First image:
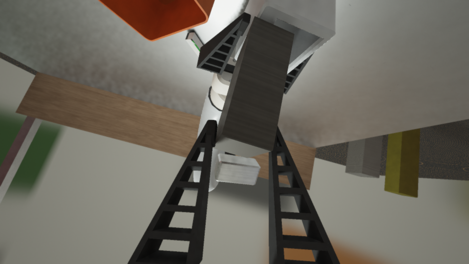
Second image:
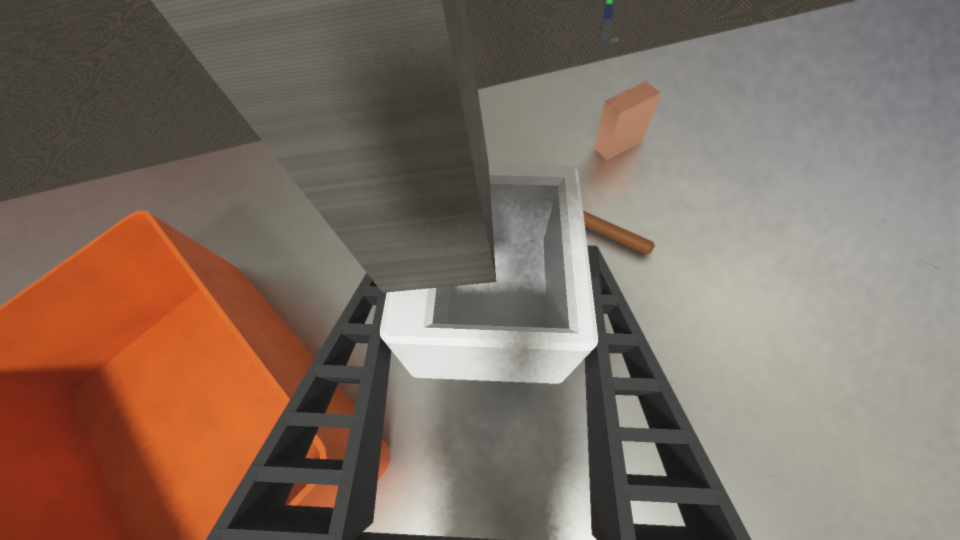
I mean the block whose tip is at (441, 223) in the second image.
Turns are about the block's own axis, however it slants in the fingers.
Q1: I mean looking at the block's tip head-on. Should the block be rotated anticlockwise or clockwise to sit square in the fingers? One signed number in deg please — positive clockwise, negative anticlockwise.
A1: 16
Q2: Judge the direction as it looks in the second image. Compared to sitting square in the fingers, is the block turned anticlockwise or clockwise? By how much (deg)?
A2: 16° clockwise
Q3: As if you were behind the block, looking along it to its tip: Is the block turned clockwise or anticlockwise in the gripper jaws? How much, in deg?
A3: 16° clockwise
